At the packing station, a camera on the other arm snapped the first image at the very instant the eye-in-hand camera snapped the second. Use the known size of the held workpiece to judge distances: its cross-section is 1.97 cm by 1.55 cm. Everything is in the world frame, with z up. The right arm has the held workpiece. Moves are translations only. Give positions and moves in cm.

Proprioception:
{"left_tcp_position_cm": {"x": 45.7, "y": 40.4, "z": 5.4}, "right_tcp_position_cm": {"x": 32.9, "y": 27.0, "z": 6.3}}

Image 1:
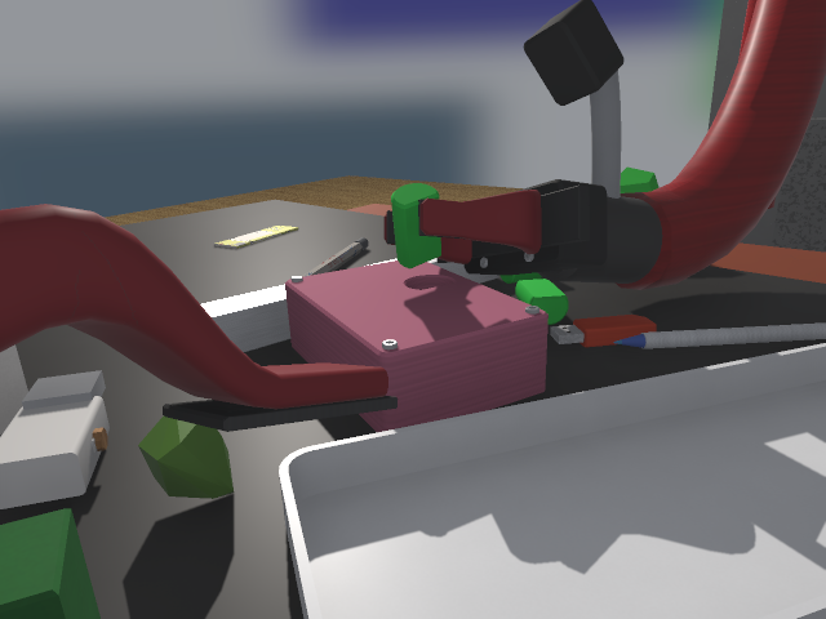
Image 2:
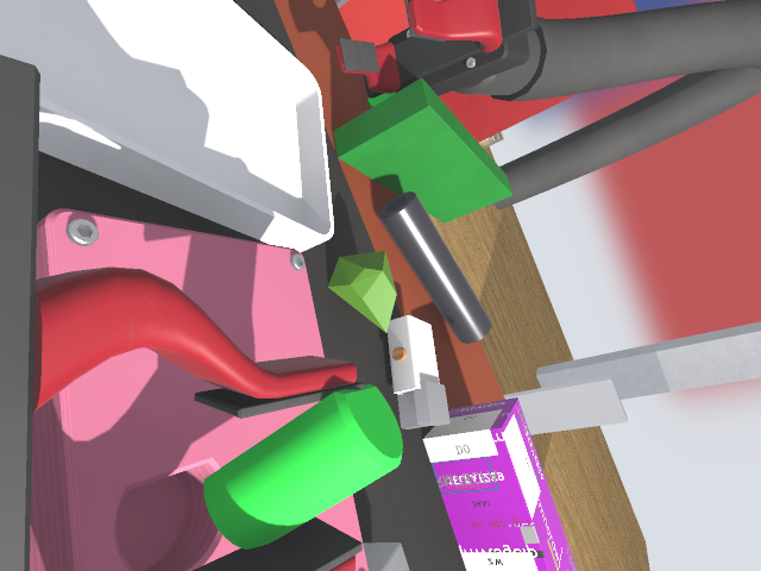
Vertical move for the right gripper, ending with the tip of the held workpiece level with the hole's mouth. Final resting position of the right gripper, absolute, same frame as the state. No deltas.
{"x": 32.9, "y": 27.0, "z": 5.1}
